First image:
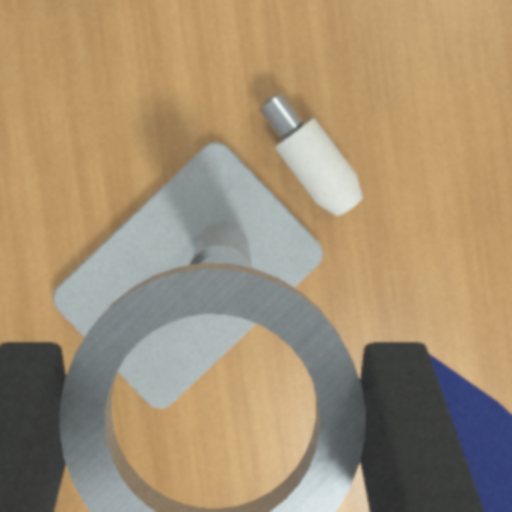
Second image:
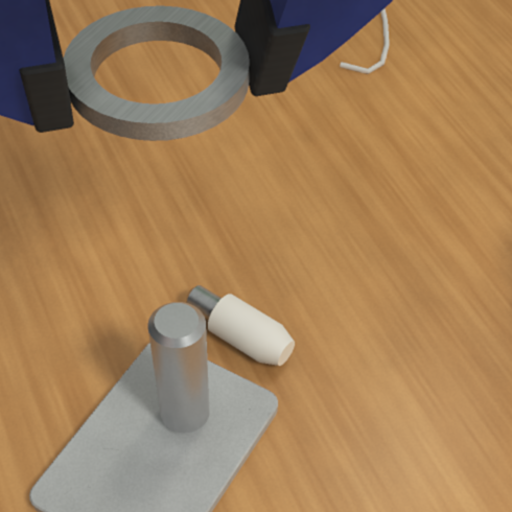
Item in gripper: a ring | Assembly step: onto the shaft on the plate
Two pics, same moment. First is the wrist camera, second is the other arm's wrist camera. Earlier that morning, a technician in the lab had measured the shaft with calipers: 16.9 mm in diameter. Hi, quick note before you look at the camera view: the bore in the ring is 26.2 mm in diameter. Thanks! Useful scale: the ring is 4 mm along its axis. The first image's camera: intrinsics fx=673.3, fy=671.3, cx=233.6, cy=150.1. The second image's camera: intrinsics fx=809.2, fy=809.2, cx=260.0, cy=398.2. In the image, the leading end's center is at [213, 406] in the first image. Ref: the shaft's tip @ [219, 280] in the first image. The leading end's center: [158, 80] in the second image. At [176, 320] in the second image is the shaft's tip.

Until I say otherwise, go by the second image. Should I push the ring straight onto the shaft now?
Yes. It's lined up and straight, so guide it straight on.
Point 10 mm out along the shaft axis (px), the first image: [218, 289]
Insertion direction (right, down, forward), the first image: [0.00, -0.01, 1.00]
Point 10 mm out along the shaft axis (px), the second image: [174, 298]
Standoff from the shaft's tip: 80.3 mm
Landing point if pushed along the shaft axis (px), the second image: [179, 319]
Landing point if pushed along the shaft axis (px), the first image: [223, 280]
